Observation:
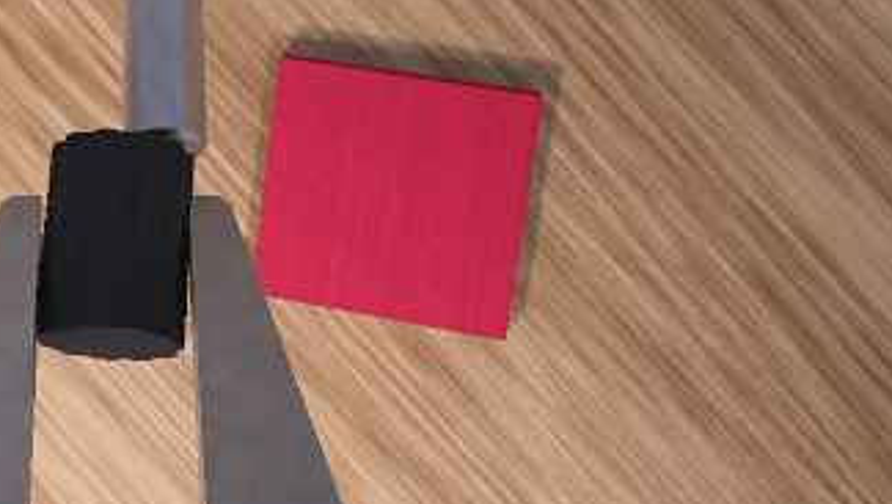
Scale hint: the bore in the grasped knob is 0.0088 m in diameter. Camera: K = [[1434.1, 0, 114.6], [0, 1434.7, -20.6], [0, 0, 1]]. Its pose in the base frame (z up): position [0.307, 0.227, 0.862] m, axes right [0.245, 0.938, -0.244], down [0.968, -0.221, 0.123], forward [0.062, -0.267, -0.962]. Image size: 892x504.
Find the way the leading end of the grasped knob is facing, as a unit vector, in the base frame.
[-0.82, 0.15, -0.56]
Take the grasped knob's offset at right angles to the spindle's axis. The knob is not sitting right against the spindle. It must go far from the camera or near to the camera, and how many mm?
Far from the camera, by 1.6 mm.
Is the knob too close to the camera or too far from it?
Too close
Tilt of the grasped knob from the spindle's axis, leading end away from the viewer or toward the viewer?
Toward
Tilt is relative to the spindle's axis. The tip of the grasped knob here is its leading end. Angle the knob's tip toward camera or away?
away
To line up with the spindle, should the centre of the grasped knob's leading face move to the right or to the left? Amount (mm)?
4.3 mm right
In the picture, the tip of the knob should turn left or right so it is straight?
left
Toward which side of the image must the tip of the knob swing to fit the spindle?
Left
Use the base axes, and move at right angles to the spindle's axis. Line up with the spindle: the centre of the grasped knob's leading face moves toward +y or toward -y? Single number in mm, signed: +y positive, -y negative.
3.5
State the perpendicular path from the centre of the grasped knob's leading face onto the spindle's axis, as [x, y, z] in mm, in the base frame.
[1.9, 3.5, -2.2]
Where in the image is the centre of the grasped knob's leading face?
(123, 154)
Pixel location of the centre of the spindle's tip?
(165, 152)
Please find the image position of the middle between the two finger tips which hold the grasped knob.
(115, 208)
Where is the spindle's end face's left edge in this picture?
(130, 152)
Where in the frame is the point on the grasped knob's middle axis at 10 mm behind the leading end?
(115, 252)
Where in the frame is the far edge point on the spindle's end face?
(165, 166)
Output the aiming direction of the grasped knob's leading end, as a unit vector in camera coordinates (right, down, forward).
[0.07, -0.89, 0.45]
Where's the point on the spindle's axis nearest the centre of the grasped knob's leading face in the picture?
(165, 160)
